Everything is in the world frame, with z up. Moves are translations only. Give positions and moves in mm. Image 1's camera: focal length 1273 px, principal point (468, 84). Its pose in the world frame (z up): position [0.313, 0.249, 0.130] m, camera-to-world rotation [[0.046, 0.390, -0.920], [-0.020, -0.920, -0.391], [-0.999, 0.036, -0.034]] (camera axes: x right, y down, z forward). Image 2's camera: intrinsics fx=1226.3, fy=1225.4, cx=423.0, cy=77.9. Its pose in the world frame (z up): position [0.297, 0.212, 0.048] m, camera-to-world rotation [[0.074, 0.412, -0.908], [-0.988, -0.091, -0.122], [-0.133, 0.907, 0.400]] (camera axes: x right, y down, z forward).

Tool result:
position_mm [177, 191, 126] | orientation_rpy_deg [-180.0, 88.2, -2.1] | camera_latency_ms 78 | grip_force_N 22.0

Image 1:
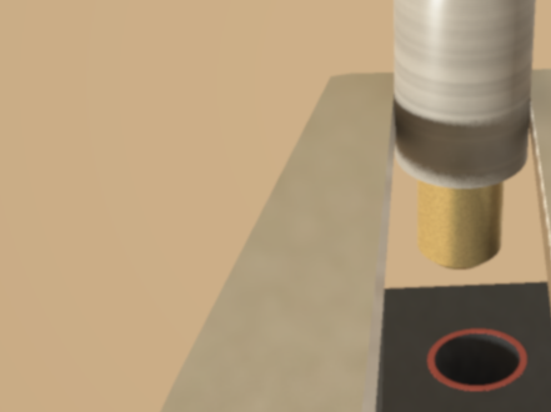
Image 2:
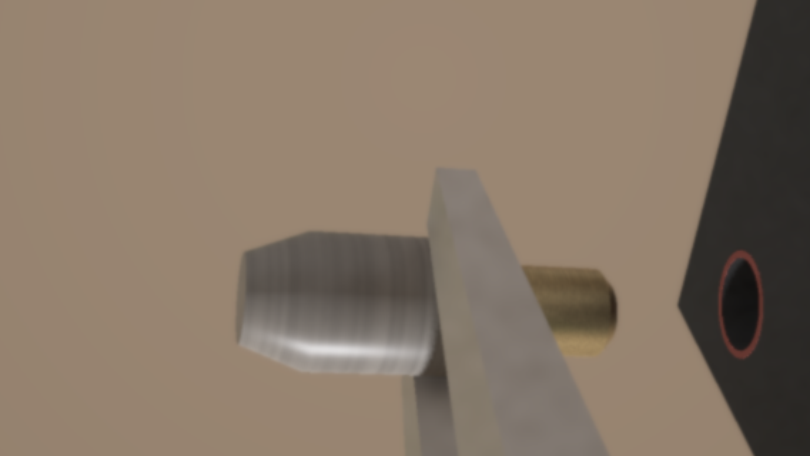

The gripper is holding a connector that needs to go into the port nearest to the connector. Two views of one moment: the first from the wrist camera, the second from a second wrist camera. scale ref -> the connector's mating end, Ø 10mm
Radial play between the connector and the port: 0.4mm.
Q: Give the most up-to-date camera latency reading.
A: 78 ms

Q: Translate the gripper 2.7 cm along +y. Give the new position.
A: [177, 218, 126]

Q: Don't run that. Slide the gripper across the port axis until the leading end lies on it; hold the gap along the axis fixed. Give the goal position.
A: [177, 191, 124]
